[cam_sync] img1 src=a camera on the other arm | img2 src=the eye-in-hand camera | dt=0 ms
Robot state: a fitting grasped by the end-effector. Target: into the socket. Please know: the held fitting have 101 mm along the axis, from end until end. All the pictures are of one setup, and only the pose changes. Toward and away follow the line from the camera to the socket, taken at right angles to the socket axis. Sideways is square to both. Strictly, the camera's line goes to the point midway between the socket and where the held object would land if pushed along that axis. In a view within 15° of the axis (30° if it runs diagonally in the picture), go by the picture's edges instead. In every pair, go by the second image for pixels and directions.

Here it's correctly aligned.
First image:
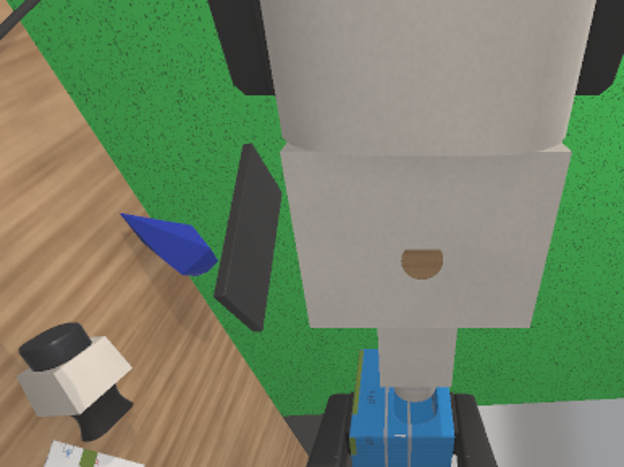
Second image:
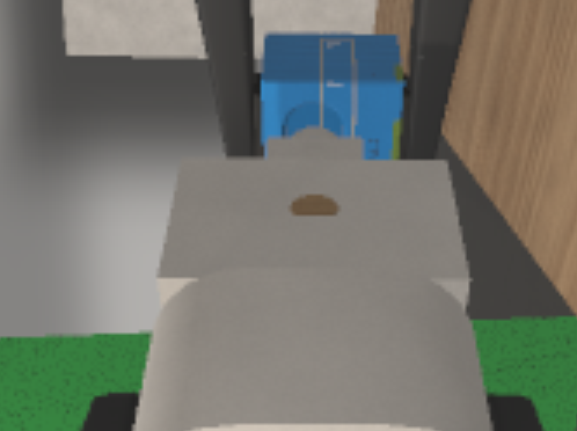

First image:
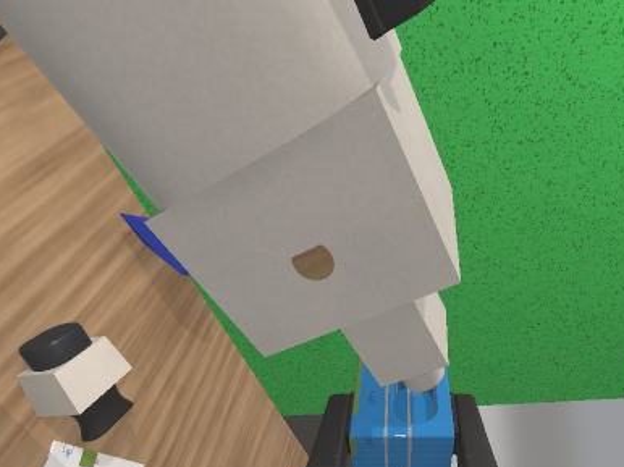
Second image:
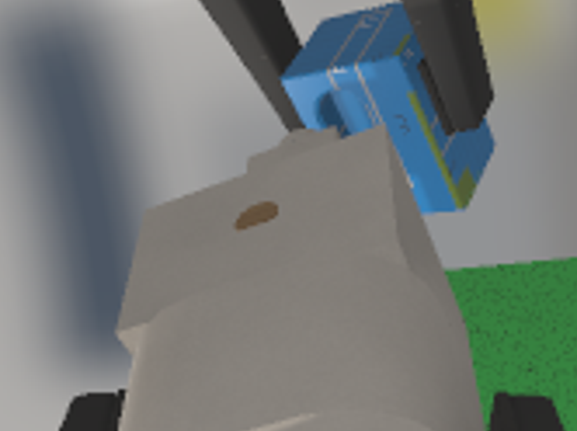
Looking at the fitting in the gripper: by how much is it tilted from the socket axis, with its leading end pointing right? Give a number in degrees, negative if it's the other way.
-16.3
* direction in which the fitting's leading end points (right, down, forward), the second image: [-0.01, -0.68, 0.73]

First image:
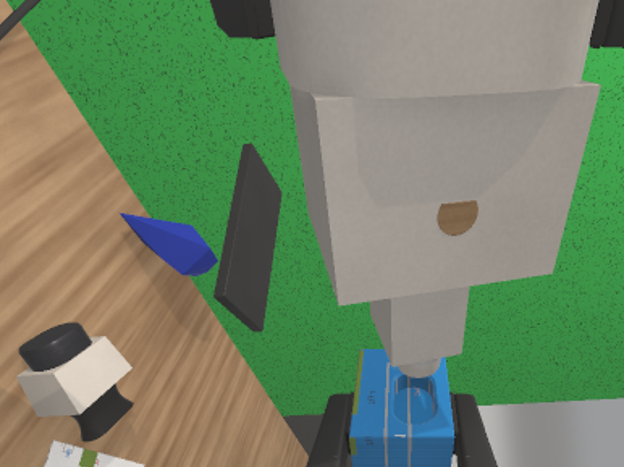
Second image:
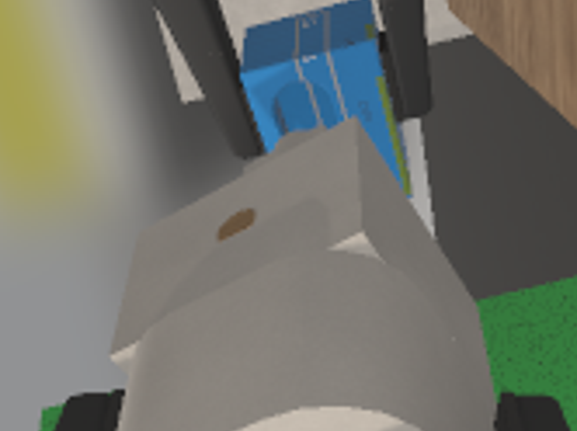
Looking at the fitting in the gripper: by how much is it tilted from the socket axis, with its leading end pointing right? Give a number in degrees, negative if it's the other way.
0.0
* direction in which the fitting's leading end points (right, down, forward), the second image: [-0.01, -0.68, 0.73]

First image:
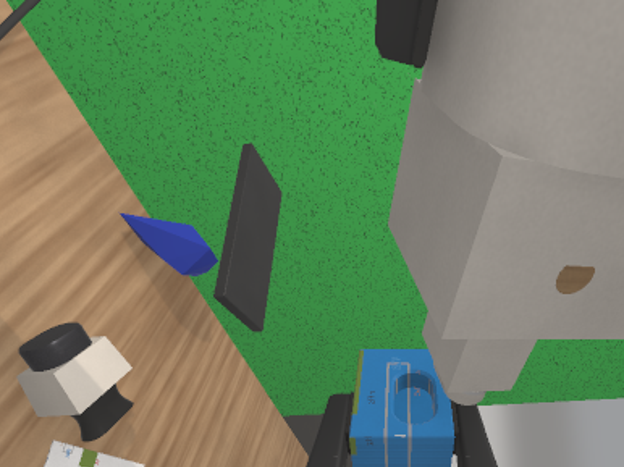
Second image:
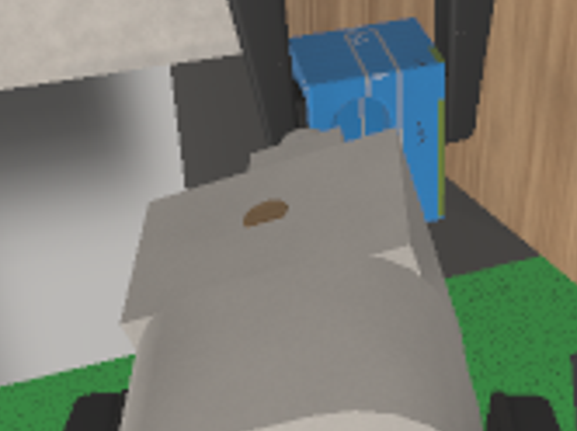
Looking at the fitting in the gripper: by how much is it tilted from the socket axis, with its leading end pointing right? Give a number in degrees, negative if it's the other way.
10.7
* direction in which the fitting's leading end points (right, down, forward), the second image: [-0.01, -0.68, 0.73]
